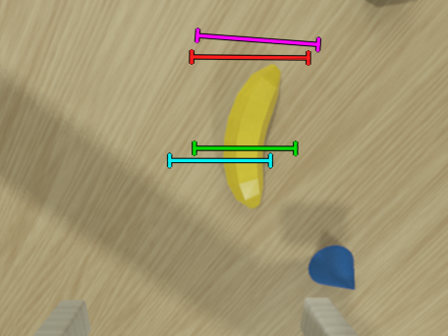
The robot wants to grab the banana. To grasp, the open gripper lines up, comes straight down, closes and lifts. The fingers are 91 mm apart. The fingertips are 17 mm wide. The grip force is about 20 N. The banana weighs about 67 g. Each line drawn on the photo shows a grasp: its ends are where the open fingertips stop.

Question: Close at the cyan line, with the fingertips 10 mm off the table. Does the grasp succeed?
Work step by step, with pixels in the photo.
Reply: Open fingertips: (169, 160) and (270, 160)
Way in: clear.
The fingers overlap it by 20 mm from their tips.
Width at the pads: 35 mm
Once gripped, the pads press on it about 5° from head-on.
Weight: about 67 g
Center of mass: (248, 142), 16 mm horizontally from the middle of where it's gripped
The pads can hold that.
Answer: Yes.
